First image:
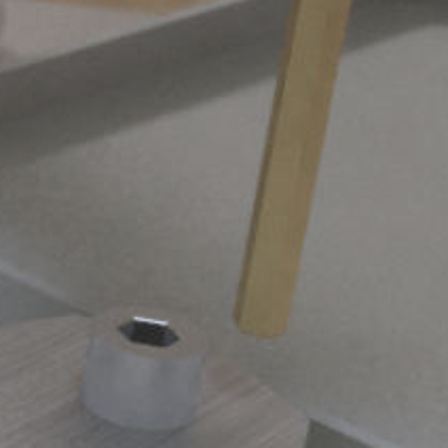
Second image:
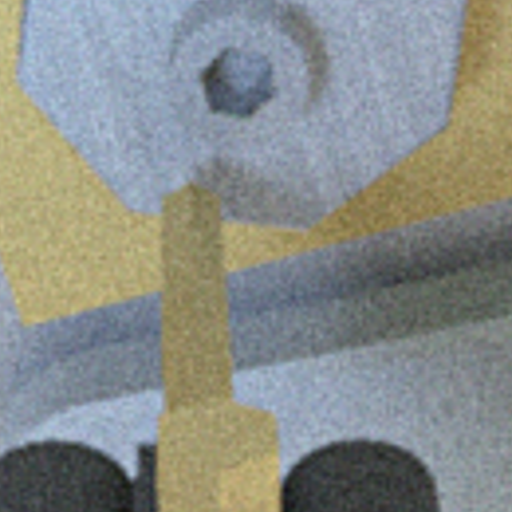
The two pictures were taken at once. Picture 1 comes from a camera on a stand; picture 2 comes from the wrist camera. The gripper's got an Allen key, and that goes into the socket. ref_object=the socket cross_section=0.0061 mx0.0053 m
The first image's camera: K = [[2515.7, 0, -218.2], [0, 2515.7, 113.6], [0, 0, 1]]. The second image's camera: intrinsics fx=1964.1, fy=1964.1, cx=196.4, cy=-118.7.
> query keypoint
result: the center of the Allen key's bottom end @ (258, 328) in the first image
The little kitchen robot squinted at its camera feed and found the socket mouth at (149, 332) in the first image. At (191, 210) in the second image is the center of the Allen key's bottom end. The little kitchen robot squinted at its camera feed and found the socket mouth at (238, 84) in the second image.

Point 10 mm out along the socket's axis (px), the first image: (165, 236)
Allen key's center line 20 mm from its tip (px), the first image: (296, 133)
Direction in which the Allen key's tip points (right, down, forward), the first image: [-0.11, 0.93, 0.34]
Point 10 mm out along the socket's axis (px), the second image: (241, 132)
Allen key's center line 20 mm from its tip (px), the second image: (195, 334)
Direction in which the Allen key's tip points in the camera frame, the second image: [-0.02, -0.27, 0.96]
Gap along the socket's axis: 0 mm
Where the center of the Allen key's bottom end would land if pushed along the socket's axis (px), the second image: (191, 209)
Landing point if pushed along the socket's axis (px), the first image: (258, 330)
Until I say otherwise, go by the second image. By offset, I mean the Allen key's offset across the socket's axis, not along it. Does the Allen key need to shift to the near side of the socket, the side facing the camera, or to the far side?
near
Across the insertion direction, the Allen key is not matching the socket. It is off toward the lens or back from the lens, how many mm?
Back from the lens, 10 mm.
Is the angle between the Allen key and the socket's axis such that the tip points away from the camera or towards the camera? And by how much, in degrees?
1° towards
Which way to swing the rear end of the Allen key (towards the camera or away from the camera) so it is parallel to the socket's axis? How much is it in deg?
1° towards
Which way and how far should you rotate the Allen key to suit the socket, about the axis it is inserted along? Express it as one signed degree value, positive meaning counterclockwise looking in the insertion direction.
+16°
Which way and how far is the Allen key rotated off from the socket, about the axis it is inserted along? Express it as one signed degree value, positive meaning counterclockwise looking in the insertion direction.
-16°
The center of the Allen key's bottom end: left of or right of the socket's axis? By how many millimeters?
4 mm left
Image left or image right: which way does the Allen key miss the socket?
Image left
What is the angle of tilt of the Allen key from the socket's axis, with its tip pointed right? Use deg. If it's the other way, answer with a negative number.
-1
